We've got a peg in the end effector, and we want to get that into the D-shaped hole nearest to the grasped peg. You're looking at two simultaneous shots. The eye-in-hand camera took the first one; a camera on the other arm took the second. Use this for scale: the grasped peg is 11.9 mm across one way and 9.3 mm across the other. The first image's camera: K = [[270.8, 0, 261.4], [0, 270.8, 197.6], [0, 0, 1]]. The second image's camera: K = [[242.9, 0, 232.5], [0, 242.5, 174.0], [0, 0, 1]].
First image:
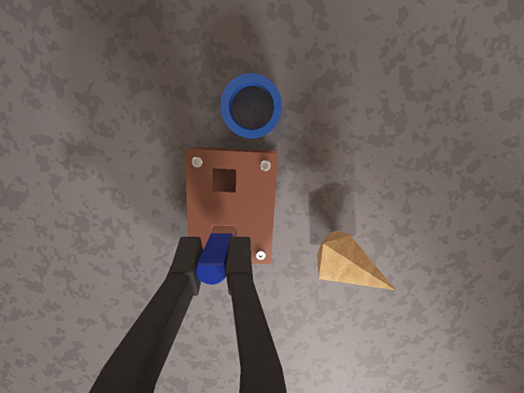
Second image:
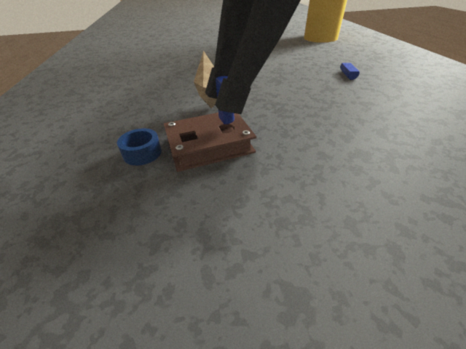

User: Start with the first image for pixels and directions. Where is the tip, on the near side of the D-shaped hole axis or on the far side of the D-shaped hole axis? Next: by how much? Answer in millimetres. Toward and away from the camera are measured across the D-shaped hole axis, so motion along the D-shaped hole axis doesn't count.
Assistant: 0.7 mm to the far side

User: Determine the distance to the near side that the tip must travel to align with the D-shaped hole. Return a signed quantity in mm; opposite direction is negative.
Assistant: 0.7

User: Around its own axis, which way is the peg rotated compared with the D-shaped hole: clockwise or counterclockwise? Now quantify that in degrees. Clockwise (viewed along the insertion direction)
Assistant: 3 deg counterclockwise
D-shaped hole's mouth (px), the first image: [223, 232]
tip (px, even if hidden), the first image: [221, 239]
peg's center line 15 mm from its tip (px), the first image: [216, 254]
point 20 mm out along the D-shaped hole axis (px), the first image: [217, 251]
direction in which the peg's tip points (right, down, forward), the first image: [0.00, -0.28, 0.96]
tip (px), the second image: [225, 120]
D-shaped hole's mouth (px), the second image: [225, 128]
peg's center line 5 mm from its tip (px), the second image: [225, 113]
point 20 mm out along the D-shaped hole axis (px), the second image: [223, 101]
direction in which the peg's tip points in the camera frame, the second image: [0.03, 0.74, 0.67]
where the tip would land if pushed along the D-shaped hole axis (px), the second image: [226, 128]
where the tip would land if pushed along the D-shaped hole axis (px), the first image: [223, 234]

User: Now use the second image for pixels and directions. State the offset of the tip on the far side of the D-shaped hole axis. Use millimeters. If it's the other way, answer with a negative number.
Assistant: 0.2
